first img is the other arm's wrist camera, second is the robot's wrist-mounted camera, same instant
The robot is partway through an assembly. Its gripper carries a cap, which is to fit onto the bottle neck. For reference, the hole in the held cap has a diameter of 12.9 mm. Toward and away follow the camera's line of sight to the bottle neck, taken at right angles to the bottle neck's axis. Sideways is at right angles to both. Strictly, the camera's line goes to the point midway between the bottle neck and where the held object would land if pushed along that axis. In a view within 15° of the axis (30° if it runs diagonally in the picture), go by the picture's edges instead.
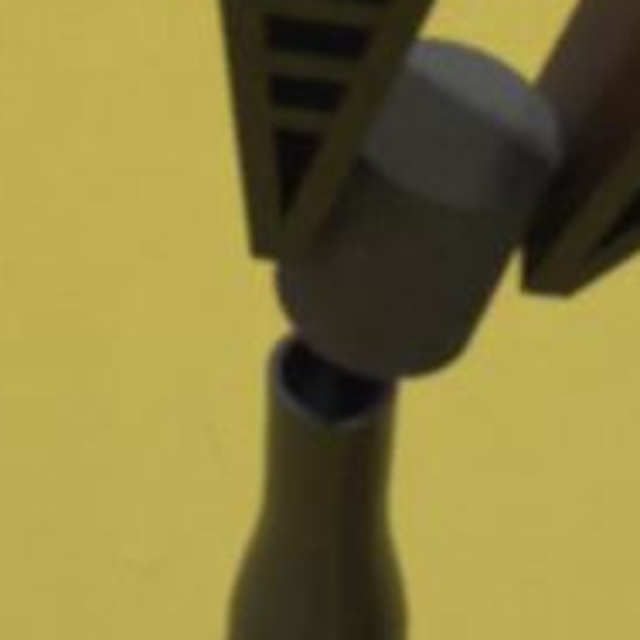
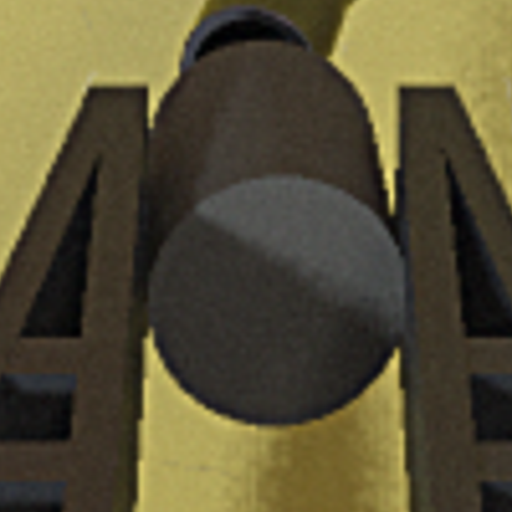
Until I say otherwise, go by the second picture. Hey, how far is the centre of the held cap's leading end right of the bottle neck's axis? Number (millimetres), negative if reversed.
2.9
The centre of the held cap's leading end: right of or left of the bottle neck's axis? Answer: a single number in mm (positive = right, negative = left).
2.9
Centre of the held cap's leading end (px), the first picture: (374, 295)
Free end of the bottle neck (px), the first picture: (333, 370)
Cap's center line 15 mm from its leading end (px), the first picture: (428, 173)
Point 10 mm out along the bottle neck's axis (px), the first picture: (338, 294)
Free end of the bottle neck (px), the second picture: (248, 76)
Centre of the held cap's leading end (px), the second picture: (261, 150)
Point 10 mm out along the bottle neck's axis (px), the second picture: (224, 133)
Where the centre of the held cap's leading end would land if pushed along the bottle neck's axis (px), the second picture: (284, 86)
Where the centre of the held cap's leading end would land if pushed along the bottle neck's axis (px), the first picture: (368, 377)
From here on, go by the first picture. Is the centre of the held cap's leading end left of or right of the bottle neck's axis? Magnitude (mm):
2.9 mm right
